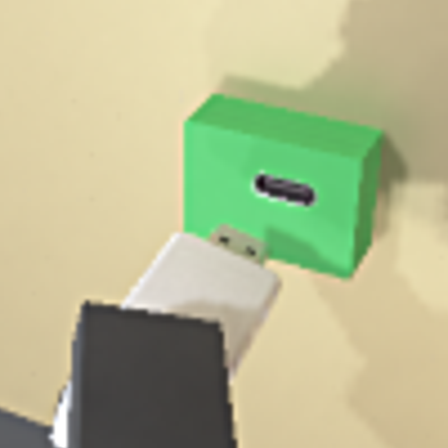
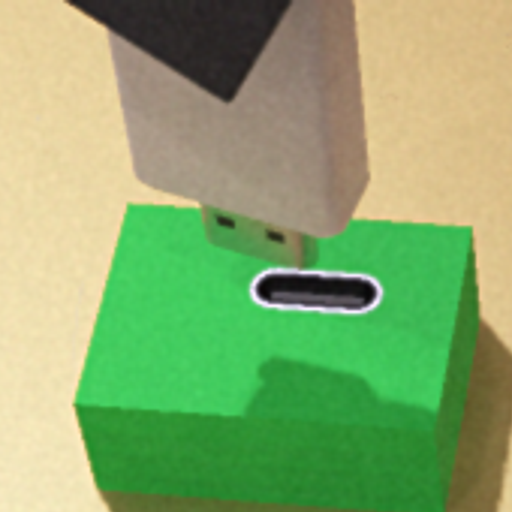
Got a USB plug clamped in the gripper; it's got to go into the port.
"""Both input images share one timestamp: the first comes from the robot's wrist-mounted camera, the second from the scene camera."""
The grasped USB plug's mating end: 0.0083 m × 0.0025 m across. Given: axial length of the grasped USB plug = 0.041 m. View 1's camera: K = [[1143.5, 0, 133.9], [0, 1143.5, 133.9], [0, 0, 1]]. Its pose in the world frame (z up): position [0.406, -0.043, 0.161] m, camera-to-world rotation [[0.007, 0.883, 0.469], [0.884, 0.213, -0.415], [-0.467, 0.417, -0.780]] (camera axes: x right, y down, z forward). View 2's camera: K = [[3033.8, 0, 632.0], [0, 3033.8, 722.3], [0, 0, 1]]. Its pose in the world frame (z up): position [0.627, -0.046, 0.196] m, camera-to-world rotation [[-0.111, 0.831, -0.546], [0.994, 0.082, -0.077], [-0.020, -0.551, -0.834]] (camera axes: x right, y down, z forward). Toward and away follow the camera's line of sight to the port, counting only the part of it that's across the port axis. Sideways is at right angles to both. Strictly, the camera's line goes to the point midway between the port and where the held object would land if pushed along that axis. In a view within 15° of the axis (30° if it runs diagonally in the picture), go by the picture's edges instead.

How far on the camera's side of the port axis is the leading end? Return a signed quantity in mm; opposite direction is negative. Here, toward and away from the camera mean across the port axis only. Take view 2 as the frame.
+3
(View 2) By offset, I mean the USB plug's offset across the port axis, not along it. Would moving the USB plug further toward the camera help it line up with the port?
No
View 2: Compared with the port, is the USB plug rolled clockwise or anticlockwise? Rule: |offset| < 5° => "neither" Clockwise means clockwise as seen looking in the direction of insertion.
clockwise
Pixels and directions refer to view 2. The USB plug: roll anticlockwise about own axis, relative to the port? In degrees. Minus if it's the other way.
-13.1
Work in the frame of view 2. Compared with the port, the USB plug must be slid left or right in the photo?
Right
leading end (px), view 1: (244,238)
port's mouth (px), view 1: (284,190)
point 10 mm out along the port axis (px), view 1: (256,225)
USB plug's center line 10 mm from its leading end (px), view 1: (216,282)
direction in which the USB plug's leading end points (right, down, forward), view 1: [0.43, -0.48, 0.77]
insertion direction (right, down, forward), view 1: [0.47, -0.42, 0.78]
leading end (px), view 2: (262,246)
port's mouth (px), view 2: (316,291)
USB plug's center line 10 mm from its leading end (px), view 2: (248,150)
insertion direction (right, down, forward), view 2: [0.02, 0.55, 0.83]
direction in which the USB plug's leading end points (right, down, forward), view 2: [-0.02, 0.50, 0.87]
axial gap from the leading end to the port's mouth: 8 mm
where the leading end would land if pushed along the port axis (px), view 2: (276,328)
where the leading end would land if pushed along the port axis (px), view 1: (268,209)
